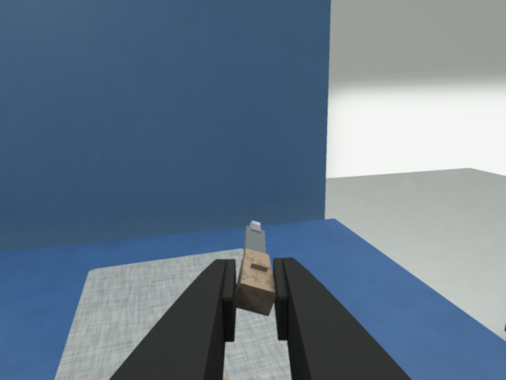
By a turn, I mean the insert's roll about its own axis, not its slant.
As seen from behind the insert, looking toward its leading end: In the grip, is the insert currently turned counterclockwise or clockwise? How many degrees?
clockwise, 19°
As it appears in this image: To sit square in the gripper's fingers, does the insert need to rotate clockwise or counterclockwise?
counterclockwise
